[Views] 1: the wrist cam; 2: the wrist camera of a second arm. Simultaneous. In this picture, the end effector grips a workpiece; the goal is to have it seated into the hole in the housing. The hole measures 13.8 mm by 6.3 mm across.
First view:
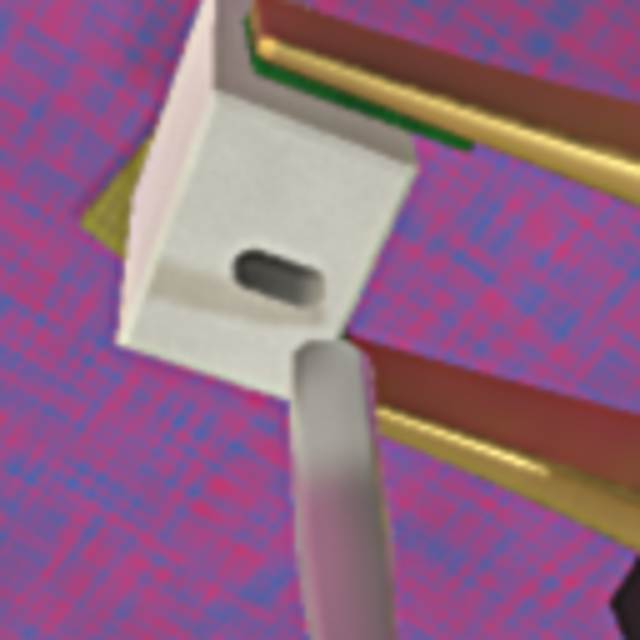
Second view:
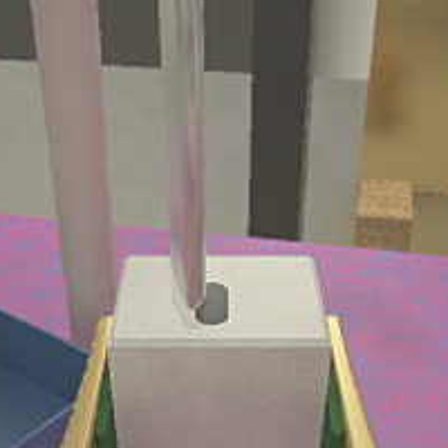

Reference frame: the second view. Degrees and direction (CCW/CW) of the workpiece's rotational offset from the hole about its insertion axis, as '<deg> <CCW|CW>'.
19.4 CCW
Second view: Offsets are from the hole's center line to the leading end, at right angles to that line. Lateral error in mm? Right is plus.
-4.2 mm
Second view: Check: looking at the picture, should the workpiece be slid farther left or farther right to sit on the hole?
Farther right
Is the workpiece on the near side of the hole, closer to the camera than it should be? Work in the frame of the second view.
Yes
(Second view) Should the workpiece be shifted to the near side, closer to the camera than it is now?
No
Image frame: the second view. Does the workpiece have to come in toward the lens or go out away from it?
out
